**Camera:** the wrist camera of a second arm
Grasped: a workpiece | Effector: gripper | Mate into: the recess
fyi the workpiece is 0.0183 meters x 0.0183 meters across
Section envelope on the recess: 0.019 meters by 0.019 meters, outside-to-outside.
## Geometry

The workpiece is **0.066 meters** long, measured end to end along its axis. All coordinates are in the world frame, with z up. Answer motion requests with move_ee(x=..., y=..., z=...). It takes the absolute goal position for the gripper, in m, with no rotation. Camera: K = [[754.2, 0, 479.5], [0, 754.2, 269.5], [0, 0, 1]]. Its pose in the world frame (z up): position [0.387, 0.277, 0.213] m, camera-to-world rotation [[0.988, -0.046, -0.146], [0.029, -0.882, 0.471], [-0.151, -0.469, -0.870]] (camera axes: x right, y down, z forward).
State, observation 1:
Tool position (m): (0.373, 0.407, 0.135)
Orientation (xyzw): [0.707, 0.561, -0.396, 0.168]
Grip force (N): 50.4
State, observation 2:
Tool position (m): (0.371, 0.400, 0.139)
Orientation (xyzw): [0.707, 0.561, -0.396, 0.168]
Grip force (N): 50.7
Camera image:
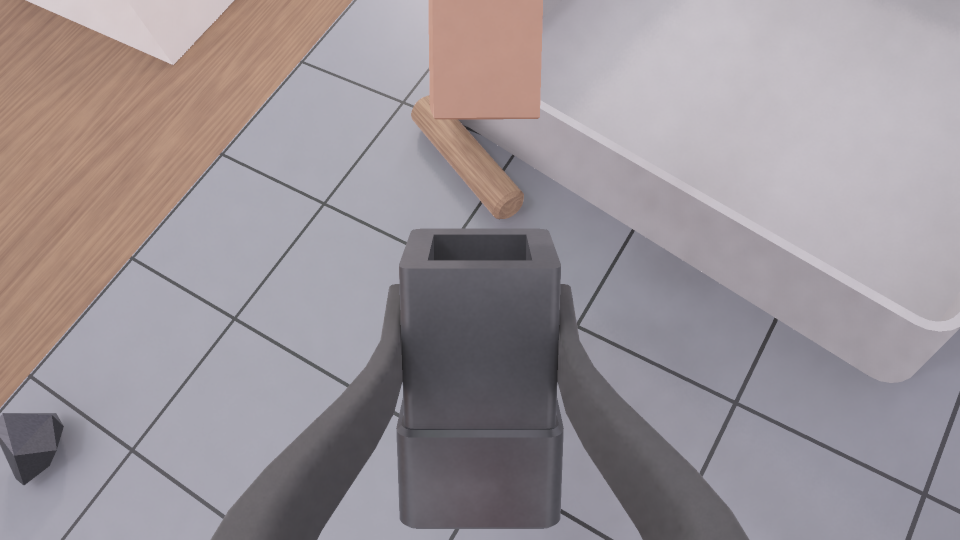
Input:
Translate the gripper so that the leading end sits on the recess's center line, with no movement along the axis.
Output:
move_ee(x=0.371, y=0.400, z=0.139)

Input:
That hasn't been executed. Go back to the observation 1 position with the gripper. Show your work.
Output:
Now at (0.371, 0.400, 0.139)
Move by (0.002, 0.007, -0.004)
x: 0.371 + 0.002 = 0.373
y: 0.400 + 0.007 = 0.407
z: 0.139 - 0.004 = 0.135
So: move_ee(x=0.373, y=0.407, z=0.135)

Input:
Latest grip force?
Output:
50.7 N
